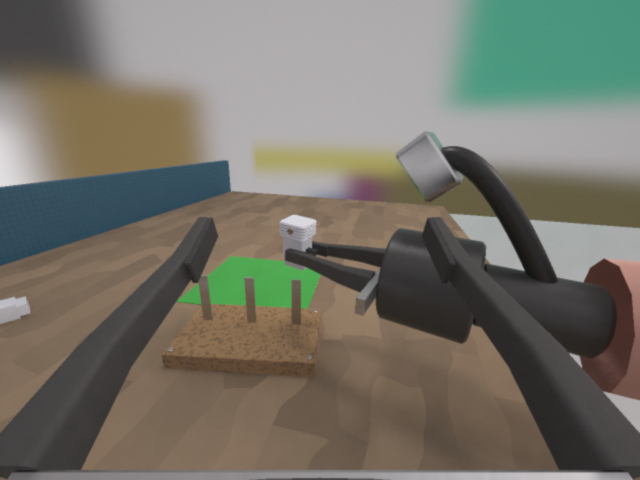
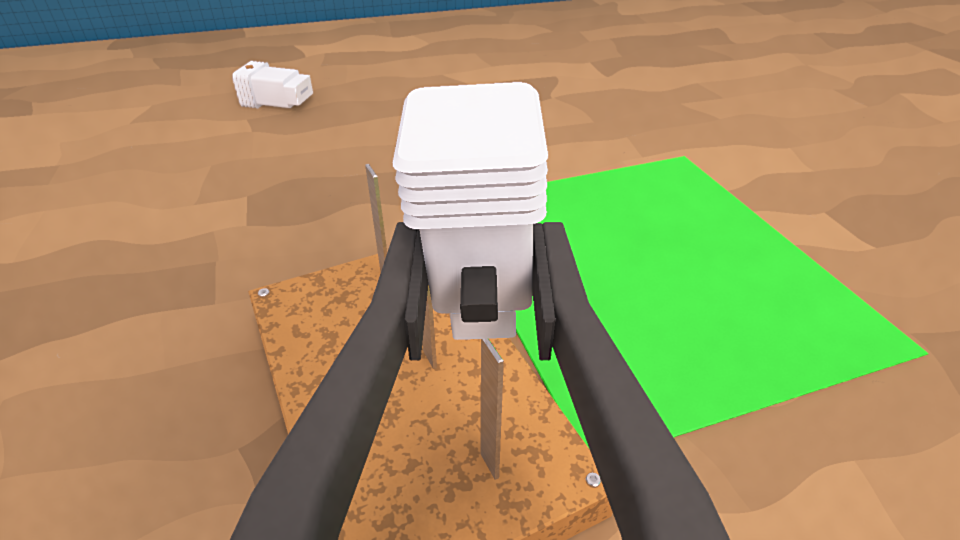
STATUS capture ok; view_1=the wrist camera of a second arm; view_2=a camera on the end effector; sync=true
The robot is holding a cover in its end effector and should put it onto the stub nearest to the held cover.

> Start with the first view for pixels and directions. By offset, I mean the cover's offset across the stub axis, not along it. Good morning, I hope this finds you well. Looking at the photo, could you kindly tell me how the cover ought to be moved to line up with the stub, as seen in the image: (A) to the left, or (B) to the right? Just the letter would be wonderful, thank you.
A
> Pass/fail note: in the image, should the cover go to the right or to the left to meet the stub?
To the left
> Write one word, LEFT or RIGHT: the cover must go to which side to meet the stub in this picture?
LEFT
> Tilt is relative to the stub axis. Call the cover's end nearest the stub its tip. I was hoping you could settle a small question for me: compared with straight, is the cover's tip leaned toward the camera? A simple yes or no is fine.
No
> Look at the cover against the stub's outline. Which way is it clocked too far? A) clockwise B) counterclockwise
A
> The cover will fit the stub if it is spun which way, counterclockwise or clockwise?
counterclockwise
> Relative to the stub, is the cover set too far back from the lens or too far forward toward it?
Too far forward toward the lens, 3.1 mm.
